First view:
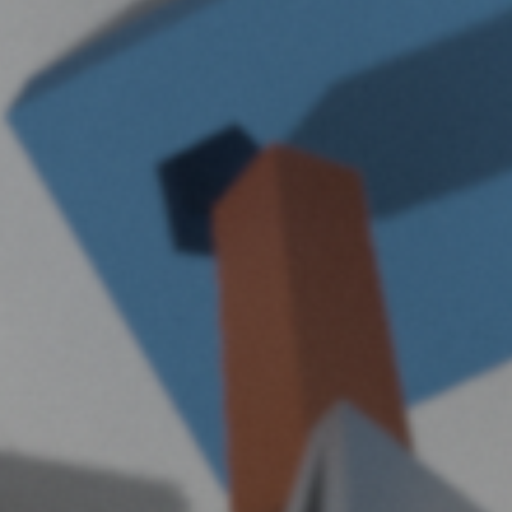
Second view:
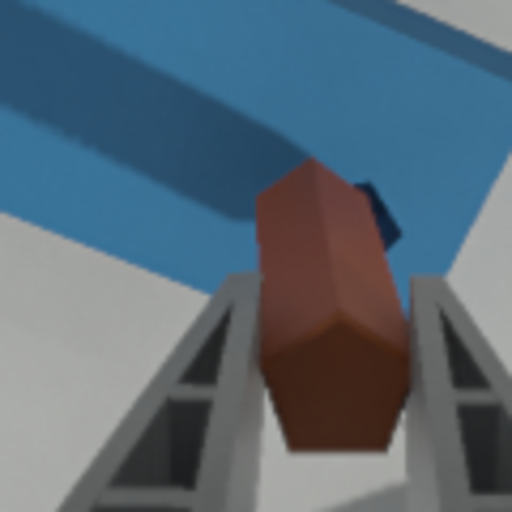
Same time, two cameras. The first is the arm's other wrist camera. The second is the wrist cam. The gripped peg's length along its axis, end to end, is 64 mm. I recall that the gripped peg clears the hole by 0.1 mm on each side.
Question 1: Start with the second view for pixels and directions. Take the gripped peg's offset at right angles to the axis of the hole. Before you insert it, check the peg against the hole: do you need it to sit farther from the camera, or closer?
Farther
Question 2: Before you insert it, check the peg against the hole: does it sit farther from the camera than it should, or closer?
Closer
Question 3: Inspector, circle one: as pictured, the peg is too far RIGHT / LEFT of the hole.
Left
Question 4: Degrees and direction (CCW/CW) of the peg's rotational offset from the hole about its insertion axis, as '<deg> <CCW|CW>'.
23.2 CCW
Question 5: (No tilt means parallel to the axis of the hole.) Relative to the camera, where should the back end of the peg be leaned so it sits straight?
Away from the camera
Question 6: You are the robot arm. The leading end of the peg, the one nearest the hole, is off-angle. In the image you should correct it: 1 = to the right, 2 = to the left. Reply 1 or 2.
1
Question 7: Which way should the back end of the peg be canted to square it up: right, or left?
It should be canted left.
